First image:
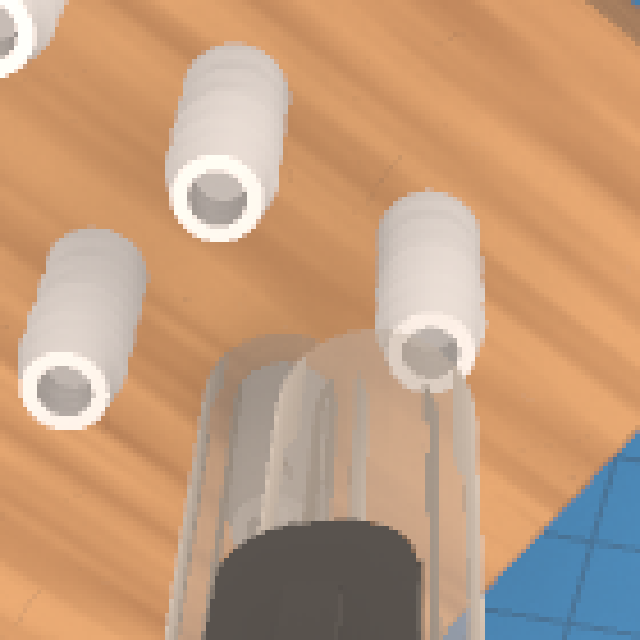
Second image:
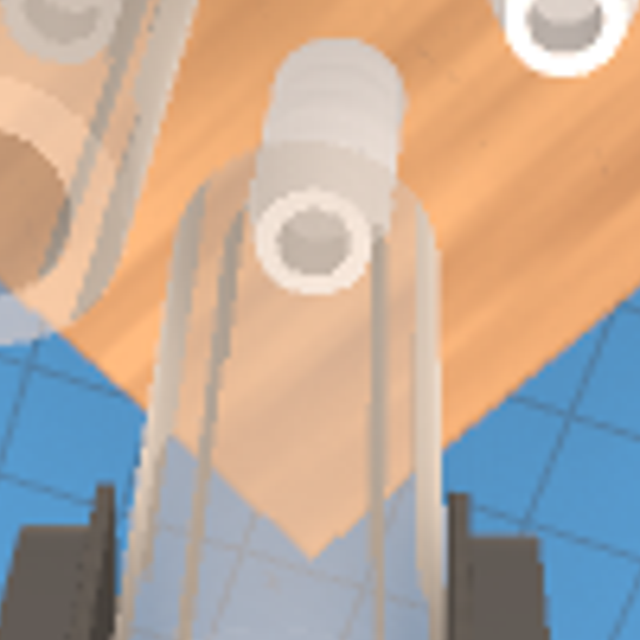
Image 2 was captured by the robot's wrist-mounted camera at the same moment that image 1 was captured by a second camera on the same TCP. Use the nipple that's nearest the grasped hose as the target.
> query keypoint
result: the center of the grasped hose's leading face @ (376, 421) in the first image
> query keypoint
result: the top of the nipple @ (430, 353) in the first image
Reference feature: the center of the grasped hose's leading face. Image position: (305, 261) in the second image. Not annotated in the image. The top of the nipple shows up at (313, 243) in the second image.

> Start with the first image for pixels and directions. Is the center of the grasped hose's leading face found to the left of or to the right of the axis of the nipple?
left
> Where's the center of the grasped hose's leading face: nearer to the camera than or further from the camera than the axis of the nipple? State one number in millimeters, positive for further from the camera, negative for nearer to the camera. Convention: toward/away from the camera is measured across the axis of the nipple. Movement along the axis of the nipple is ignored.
0.1
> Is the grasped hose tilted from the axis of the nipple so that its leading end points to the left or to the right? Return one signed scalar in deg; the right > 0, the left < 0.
1
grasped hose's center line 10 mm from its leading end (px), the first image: (372, 482)
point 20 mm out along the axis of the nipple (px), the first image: (432, 480)
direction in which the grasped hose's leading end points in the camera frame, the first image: [0.01, -0.50, 0.86]
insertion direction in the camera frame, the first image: [0.00, -0.55, 0.84]
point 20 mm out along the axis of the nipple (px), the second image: (285, 402)
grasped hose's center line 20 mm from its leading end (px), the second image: (293, 434)
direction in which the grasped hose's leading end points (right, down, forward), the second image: [0.01, -0.50, 0.86]
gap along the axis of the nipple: 11.0 mm
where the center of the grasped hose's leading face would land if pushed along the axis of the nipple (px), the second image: (319, 180)
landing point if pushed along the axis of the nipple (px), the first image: (377, 354)
